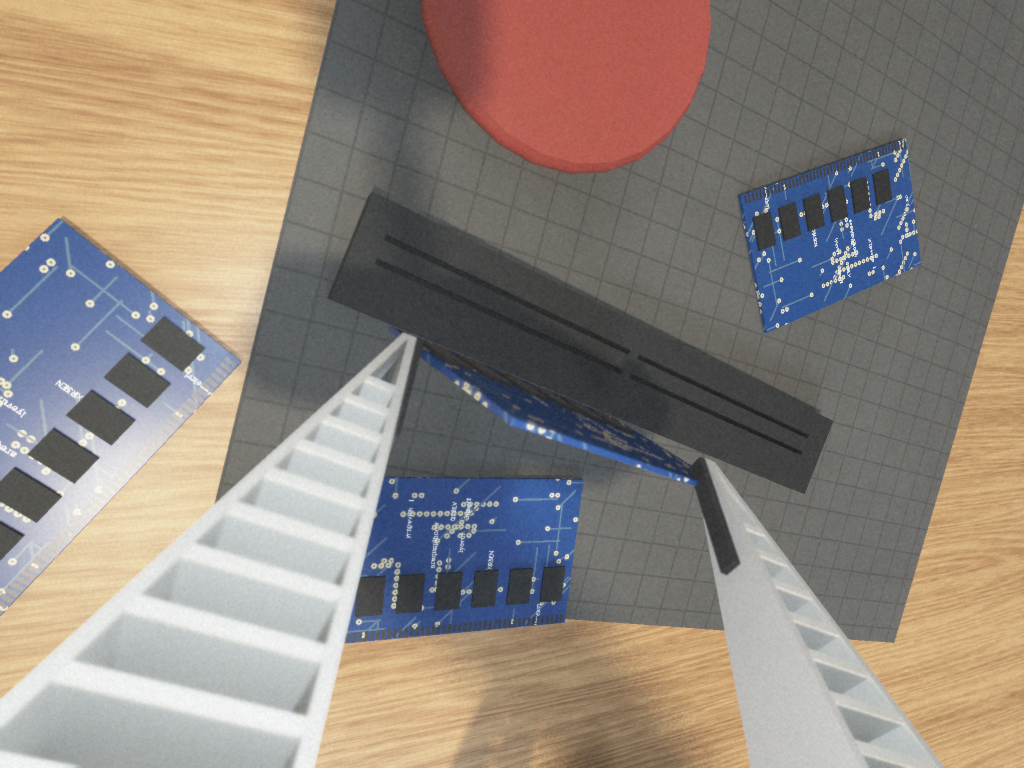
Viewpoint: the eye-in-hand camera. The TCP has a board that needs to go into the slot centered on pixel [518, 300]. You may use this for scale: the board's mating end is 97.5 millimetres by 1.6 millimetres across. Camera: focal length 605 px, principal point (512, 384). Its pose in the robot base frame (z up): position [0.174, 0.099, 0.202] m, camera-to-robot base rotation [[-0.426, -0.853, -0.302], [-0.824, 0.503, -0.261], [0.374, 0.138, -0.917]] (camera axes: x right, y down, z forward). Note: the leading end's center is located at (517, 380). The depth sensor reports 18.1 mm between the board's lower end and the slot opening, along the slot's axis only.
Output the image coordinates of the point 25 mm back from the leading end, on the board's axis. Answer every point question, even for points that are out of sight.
(566, 412)
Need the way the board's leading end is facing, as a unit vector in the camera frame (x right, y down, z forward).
[-0.55, -0.37, 0.75]
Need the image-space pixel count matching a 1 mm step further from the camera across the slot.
2.7
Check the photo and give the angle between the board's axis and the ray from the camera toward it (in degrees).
42
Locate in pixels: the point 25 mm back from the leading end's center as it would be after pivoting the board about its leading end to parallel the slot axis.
(552, 392)
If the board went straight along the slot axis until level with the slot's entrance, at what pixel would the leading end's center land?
(497, 373)
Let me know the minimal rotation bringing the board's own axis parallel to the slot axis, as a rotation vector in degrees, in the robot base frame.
[-4, 19, 0]
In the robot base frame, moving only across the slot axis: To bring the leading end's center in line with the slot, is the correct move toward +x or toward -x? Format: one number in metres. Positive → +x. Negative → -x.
0.018
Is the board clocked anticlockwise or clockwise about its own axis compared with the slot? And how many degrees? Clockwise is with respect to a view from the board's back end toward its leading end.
1° clockwise
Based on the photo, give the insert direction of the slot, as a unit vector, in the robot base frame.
[0.00, 0.00, -1.00]
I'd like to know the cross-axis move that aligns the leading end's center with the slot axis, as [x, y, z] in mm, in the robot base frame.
[18.4, -18.4, 0.0]
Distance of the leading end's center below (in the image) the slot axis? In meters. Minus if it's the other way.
0.026
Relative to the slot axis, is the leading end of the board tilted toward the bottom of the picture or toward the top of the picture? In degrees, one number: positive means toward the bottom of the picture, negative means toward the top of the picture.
-12
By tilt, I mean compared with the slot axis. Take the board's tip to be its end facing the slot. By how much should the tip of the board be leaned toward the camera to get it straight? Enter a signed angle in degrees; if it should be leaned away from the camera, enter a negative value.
-16°
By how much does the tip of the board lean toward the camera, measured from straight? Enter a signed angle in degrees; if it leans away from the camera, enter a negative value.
16°
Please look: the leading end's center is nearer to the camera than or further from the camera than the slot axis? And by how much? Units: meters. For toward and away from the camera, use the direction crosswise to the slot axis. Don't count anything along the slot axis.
0.003 m nearer
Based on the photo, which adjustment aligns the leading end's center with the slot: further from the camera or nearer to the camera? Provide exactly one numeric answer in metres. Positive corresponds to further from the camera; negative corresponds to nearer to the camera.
0.003
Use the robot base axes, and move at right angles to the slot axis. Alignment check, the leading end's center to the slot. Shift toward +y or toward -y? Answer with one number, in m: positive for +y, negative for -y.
-0.018
